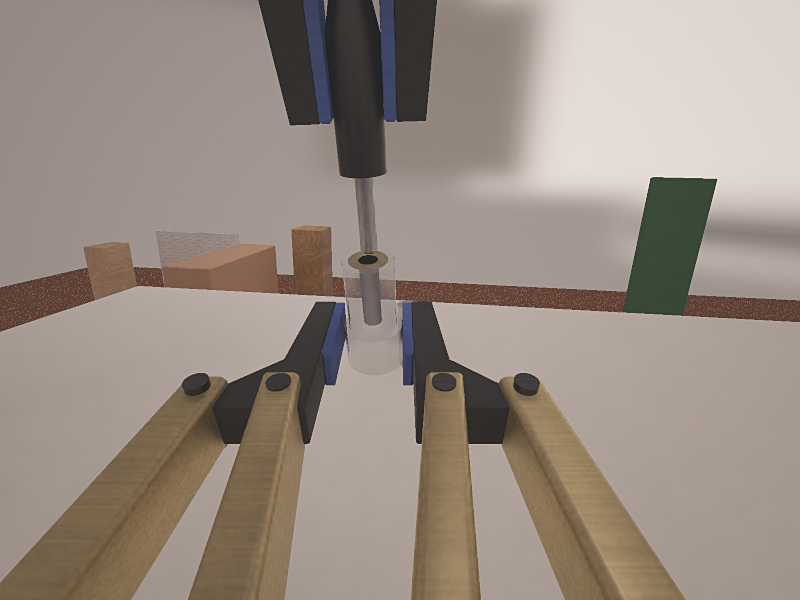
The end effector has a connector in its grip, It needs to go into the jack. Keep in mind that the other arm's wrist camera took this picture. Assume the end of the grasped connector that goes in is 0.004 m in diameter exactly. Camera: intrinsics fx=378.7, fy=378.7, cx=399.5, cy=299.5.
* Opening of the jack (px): (368, 259)
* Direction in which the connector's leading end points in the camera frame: [0.03, 0.86, 0.51]
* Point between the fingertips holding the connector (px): (359, 118)
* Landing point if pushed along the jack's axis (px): (369, 257)
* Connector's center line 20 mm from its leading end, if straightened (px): (362, 164)
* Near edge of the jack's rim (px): (368, 264)
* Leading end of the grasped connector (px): (369, 251)
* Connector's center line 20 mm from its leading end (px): (362, 162)
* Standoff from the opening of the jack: 1.6 mm

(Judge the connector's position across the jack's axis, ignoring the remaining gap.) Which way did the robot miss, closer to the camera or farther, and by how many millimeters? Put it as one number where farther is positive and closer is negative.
+0.9 mm

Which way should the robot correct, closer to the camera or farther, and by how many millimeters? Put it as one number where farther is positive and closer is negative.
-0.9 mm
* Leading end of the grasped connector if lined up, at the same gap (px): (367, 253)

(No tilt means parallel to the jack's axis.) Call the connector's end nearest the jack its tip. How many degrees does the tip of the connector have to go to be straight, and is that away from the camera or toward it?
4°, away from the camera
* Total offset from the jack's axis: 1.0 mm
